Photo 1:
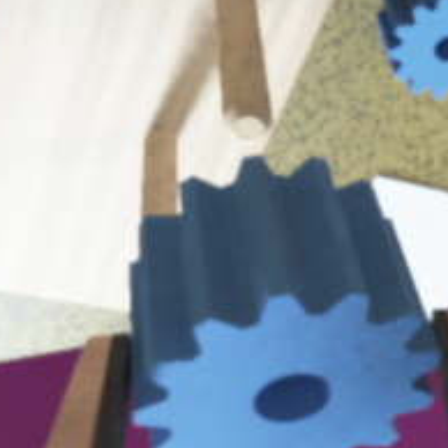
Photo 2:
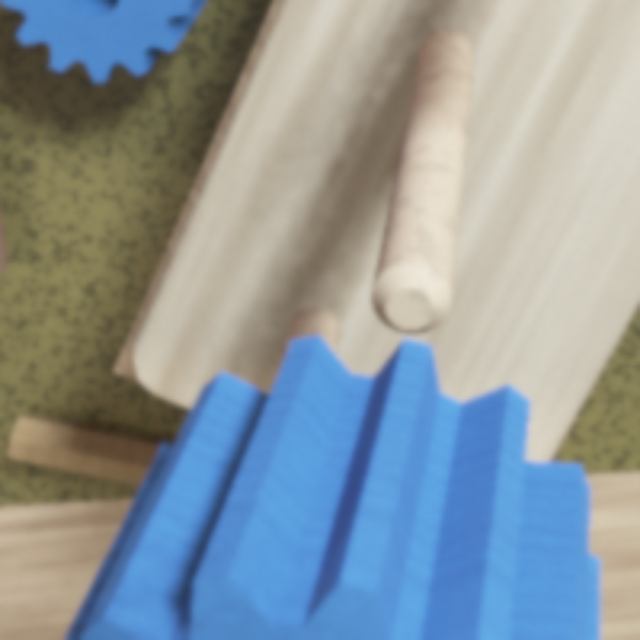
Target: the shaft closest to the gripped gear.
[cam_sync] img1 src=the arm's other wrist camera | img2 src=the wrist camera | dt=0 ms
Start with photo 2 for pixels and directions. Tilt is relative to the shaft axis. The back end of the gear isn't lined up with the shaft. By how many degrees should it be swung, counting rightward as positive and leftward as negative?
+3.8°
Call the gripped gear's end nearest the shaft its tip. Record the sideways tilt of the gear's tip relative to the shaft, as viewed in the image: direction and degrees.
Right, 3.8°
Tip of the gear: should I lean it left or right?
Left.
